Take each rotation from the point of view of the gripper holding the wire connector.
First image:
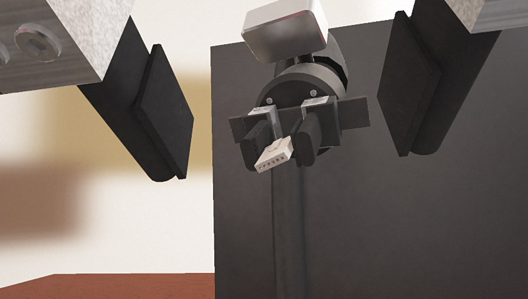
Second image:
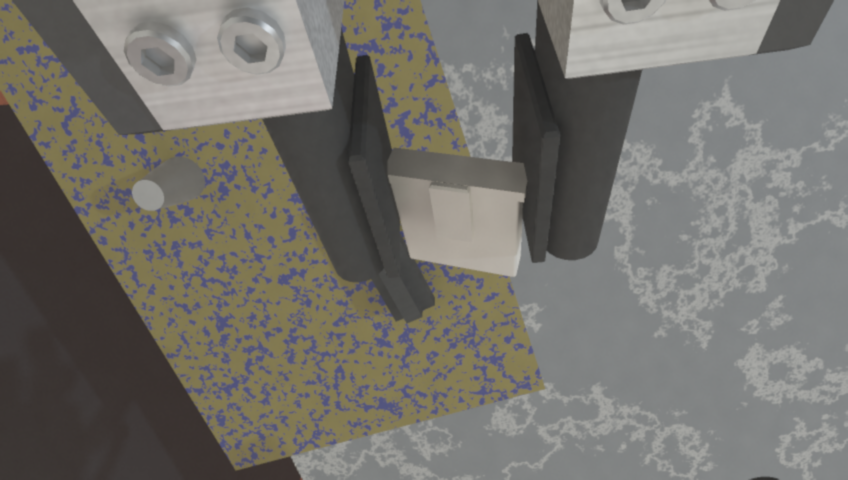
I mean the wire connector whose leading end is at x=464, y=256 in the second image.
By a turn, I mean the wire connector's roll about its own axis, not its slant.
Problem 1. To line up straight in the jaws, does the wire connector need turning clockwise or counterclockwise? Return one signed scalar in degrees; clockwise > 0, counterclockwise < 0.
-19.0
